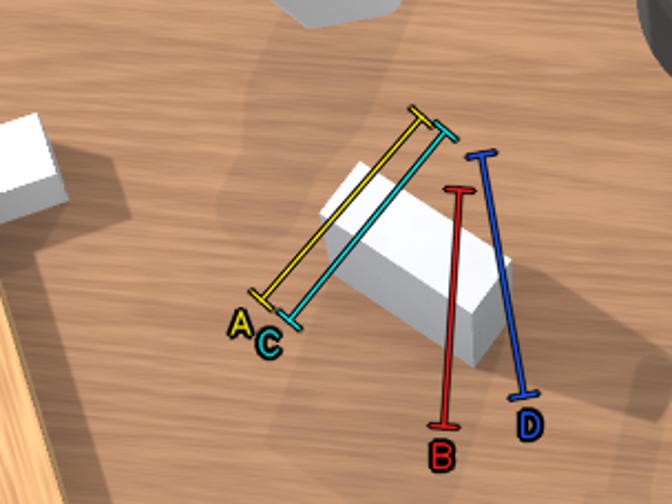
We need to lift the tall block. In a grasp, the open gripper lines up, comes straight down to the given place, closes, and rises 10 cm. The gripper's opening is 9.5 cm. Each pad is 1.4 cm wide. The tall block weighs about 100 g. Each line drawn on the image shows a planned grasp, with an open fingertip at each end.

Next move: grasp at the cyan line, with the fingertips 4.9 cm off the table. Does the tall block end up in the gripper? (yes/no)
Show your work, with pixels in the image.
Open fingertips: [289, 320] and [445, 131]
Way in: clear.
The fingers overlap it by 1.6 cm from their tips.
Width at the pads: 2.5 cm
Once gripped, the pads press on it head-on.
Weight: about 100 g
Center of mass: [418, 267], 2.1 cm horizontally from the middle of where it's gripped
The pads can hold that.
Answer: yes
